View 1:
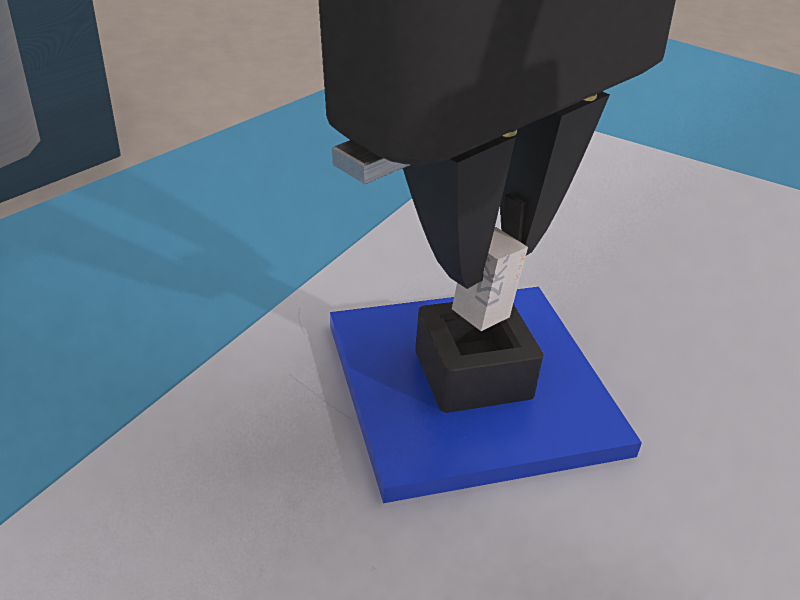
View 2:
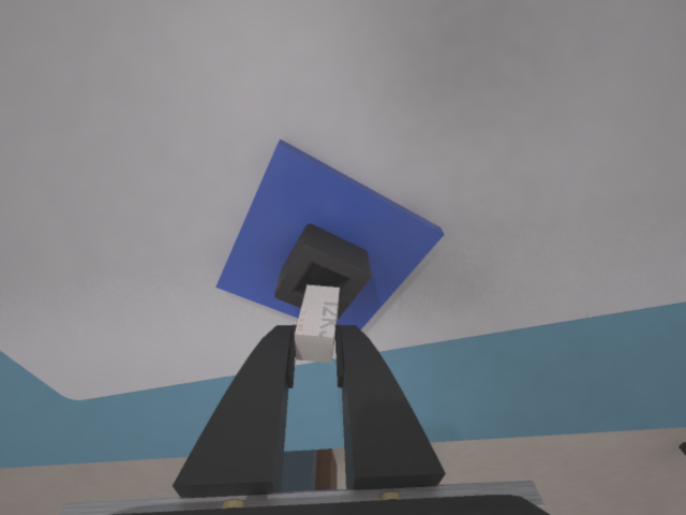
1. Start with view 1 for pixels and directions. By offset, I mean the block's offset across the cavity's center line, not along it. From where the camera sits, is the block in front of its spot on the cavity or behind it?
in front
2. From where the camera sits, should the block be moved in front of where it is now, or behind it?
behind
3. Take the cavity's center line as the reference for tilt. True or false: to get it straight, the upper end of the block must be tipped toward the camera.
True
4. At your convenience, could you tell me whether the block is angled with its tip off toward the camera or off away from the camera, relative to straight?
Toward
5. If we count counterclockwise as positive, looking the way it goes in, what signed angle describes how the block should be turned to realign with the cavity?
-26°
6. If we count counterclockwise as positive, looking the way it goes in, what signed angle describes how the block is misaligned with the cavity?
26°
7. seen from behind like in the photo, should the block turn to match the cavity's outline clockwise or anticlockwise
clockwise
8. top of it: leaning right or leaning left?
right
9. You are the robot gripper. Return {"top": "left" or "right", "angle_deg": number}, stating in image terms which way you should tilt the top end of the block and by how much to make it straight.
{"top": "left", "angle_deg": 4}
